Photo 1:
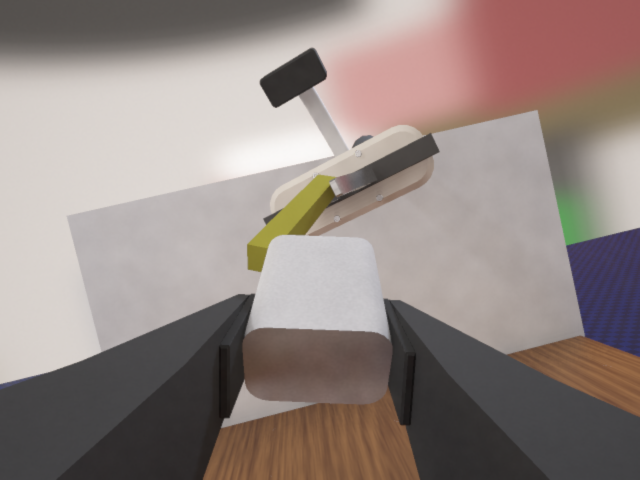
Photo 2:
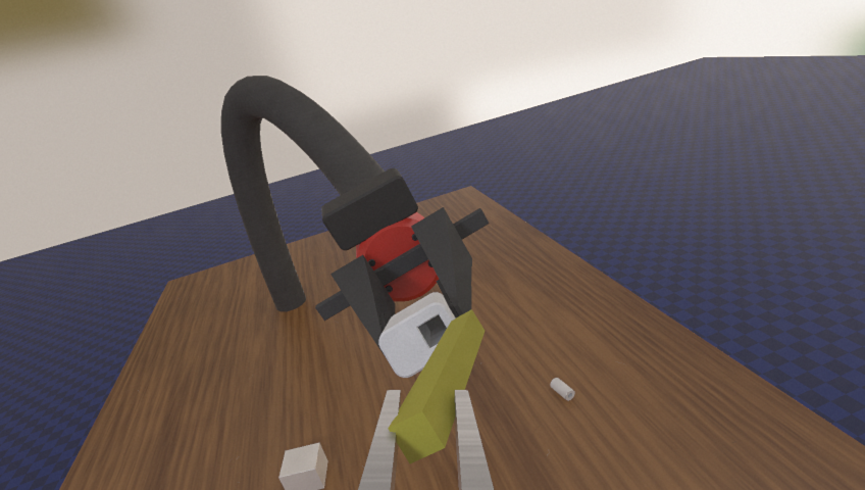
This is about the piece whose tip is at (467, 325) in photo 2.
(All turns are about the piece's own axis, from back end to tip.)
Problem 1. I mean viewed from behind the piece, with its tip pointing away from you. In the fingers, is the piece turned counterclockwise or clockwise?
counterclockwise
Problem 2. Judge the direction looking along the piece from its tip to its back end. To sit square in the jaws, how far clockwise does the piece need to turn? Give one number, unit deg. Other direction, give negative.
-32
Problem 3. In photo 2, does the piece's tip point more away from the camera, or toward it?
away
